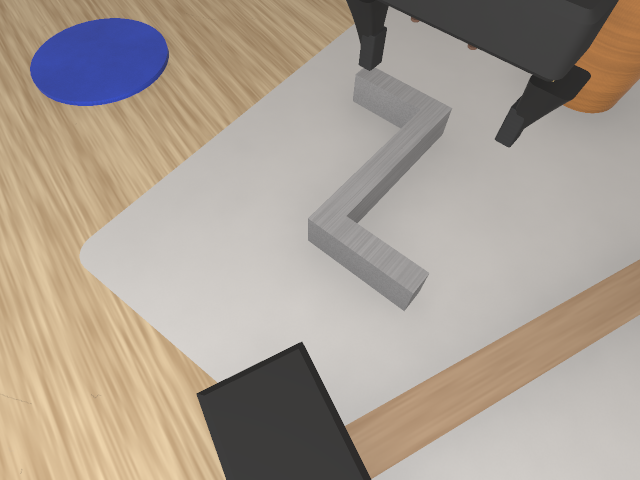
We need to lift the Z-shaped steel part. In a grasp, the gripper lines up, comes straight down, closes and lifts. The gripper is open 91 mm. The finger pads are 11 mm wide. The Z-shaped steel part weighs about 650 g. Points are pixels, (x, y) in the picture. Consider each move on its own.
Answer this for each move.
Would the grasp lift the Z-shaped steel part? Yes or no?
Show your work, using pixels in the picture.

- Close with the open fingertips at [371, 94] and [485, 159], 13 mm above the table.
Way in: a finger hits the Z-shaped steel part at [361, 77].
Answer: No

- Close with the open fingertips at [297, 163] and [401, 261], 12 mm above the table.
Way in: a finger hits the Z-shaped steel part at [417, 265].
Answer: No
